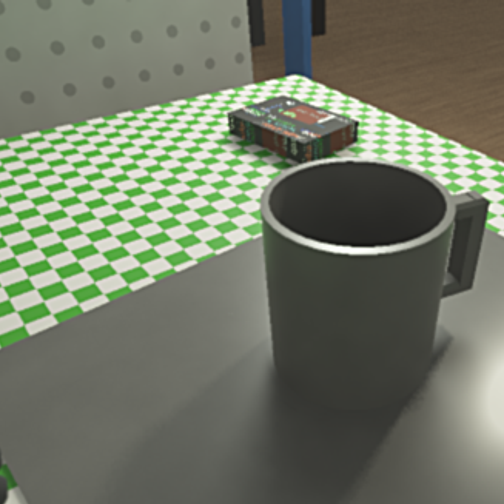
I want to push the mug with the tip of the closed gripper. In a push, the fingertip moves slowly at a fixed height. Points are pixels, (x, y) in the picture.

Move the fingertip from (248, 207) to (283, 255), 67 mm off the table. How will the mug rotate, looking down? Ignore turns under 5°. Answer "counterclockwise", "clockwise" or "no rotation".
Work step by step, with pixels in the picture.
In the picture, it goes mostly down.
The center of mass is at (365, 289). Projected to the push's height, it's at (368, 234).
The push's line passes left of the center of mass.
Pushing down, left of the center of mass, turns it counterclockwise.
Answer: counterclockwise
